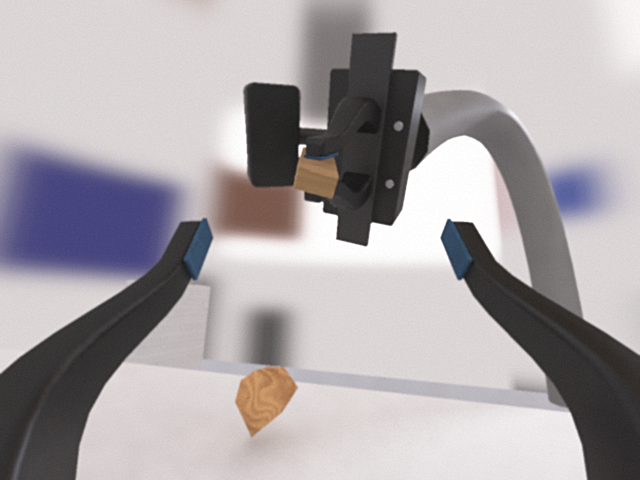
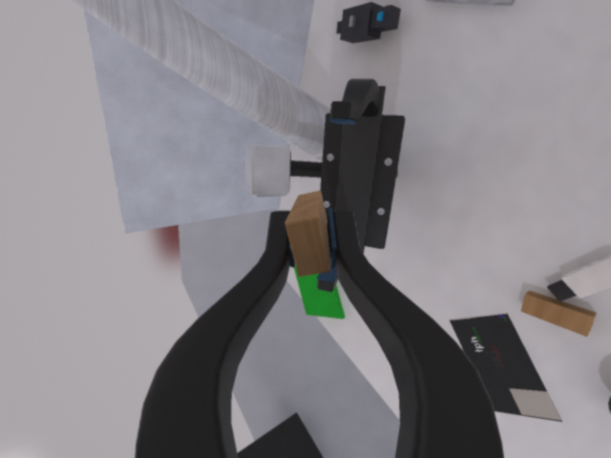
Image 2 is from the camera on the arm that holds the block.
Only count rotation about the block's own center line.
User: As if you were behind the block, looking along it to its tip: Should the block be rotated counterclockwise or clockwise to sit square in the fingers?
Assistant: Clockwise
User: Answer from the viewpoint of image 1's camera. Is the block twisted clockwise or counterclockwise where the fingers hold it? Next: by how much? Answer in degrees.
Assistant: Clockwise, 13°
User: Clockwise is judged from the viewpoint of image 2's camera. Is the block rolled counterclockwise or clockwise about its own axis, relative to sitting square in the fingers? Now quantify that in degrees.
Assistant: Counterclockwise, 13°
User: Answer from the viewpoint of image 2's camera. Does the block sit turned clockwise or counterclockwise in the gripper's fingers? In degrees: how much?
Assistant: Counterclockwise, 13°
